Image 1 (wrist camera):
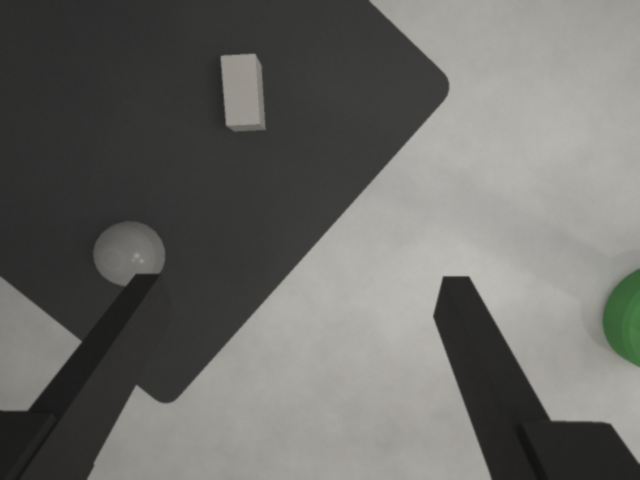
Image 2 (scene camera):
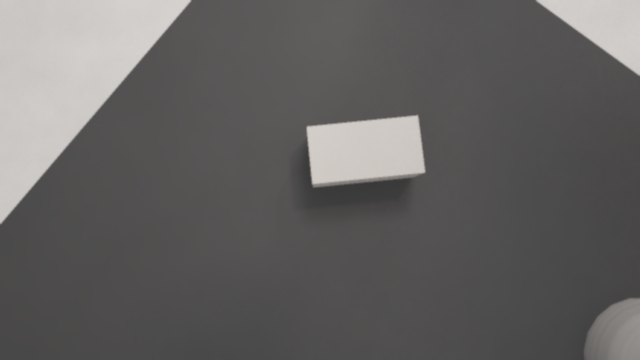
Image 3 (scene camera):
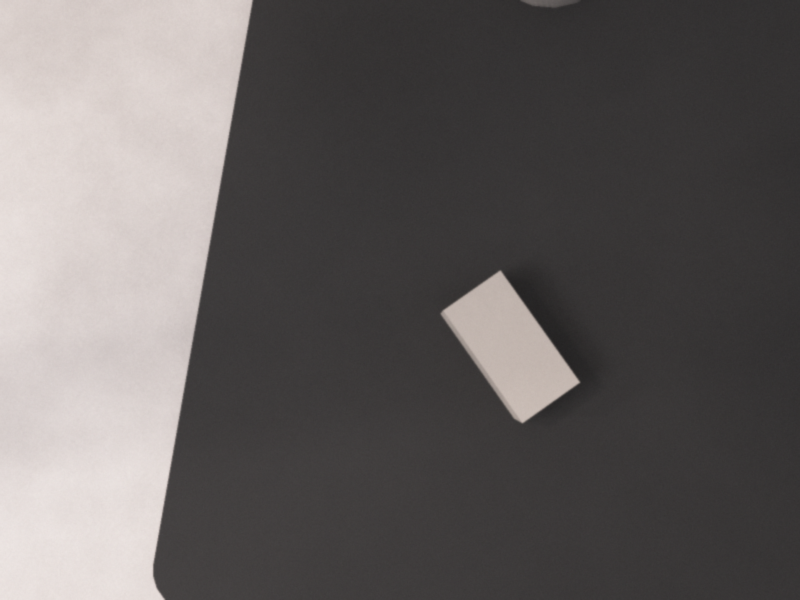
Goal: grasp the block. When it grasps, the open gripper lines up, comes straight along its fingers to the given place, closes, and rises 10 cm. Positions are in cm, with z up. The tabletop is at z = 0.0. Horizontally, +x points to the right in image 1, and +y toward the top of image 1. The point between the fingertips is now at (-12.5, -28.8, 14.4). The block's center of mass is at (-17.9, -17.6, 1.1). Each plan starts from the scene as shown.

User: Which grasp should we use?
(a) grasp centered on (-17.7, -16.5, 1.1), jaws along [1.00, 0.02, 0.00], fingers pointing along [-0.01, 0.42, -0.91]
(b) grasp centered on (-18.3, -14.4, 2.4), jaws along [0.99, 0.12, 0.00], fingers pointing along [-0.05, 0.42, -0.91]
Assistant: (a)

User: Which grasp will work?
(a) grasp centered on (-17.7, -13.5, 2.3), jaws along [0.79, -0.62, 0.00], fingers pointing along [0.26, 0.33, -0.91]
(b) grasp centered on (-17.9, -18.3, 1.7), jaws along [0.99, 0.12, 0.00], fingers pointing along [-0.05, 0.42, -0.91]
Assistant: (b)

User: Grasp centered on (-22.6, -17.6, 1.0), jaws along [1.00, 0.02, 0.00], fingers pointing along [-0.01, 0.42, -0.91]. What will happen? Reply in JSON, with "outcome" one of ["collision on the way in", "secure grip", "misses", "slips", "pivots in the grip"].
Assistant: {"outcome": "collision on the way in"}
